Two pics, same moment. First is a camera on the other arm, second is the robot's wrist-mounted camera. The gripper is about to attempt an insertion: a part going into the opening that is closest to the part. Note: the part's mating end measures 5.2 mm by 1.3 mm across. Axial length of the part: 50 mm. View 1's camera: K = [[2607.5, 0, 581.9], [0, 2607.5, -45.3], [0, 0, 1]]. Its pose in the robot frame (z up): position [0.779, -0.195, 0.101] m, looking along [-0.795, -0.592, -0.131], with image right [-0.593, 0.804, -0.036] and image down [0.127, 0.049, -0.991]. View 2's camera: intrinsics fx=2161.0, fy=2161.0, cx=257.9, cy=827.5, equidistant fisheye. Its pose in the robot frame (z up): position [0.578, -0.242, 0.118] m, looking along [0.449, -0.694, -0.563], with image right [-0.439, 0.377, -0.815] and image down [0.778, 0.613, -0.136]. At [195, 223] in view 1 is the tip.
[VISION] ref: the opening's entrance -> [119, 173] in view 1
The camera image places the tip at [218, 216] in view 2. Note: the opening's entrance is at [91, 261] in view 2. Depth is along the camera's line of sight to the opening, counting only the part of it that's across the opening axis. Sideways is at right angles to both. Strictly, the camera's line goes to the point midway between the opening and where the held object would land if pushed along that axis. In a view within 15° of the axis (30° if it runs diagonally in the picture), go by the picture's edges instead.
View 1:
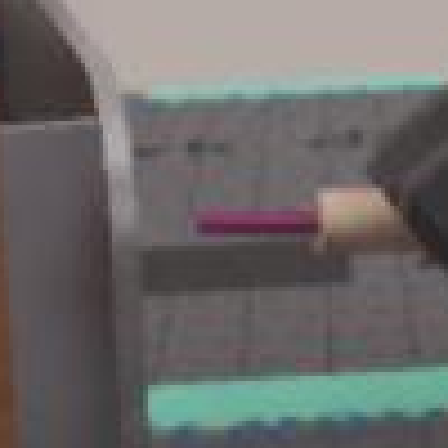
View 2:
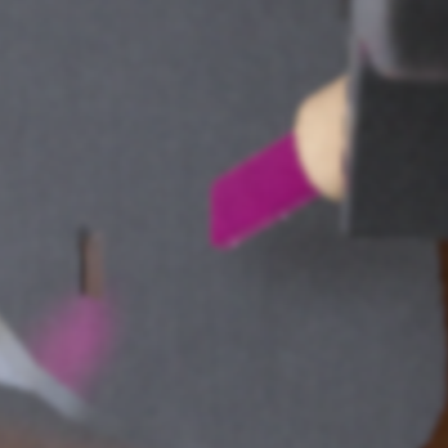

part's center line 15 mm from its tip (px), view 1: [354, 222]
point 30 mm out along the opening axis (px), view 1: [436, 142]
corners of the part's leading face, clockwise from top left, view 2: [211, 180], [225, 186], [225, 252], [210, 246]
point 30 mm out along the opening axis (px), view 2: [360, 31]
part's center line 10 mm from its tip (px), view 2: [316, 156]
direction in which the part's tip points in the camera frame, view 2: [-0.64, 0.19, 0.74]
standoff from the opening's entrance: 6.9 mm
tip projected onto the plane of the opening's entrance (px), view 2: [162, 262]
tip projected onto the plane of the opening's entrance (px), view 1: [120, 231]

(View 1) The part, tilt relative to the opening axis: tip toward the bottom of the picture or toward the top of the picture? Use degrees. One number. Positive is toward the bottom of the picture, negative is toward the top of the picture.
-5

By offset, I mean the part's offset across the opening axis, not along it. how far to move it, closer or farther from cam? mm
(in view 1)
closer, 3.0 mm

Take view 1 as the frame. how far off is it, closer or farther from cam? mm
farther, 3.0 mm

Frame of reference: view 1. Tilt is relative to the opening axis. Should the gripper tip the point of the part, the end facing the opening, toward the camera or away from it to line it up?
Toward the camera

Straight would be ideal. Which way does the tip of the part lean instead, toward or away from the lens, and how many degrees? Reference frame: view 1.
Away from the lens, 3°

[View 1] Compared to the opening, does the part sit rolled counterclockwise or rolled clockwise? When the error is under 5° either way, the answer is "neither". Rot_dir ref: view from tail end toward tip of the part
neither

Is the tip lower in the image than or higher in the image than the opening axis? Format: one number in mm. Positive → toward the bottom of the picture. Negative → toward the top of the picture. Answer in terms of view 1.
5.3

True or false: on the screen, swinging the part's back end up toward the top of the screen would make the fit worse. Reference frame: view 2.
False
